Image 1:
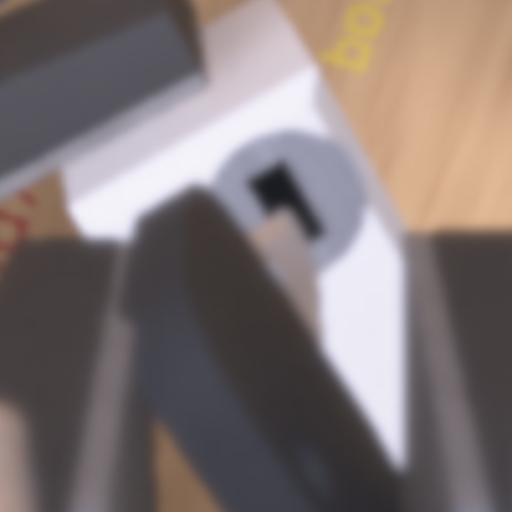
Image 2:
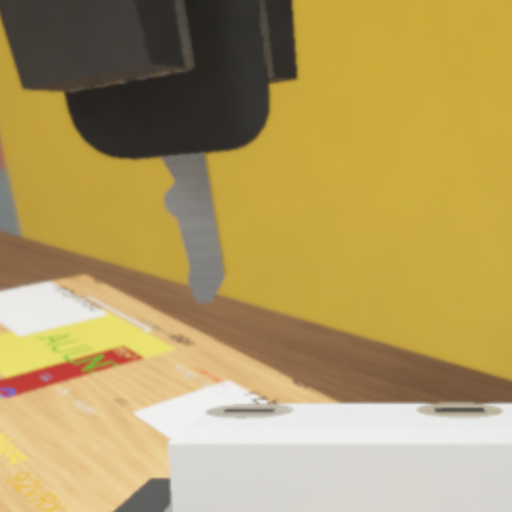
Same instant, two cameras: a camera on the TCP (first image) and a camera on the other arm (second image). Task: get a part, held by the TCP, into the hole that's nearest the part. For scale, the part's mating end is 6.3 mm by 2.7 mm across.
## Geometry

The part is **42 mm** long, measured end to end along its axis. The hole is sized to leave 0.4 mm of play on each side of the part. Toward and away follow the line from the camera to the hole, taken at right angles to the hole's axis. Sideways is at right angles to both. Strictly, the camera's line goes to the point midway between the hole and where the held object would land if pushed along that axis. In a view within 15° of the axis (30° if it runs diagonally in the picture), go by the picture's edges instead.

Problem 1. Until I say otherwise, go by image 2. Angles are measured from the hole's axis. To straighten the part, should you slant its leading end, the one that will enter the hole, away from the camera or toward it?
toward
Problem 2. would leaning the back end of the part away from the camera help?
yes
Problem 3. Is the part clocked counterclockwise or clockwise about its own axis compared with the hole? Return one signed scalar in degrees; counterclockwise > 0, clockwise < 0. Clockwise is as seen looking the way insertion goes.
+3
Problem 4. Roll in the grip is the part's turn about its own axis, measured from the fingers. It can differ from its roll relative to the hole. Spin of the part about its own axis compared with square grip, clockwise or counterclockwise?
counterclockwise
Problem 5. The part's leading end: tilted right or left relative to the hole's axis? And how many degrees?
right, 6°
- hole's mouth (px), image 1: (286, 207)
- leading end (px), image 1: (276, 229)
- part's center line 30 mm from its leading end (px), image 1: (281, 422)
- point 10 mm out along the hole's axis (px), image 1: (309, 256)
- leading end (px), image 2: (205, 301)
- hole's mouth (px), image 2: (249, 410)
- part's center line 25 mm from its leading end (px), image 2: (169, 95)
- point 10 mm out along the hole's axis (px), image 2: (246, 338)
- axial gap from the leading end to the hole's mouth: 15.1 mm
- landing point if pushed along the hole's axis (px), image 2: (212, 411)
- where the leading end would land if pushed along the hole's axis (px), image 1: (244, 157)
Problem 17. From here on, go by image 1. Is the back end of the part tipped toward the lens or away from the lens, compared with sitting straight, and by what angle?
Toward the lens, 4°
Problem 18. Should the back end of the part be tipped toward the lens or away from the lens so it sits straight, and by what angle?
Away from the lens, 4°
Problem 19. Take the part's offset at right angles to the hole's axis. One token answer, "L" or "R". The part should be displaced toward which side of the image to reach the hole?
R
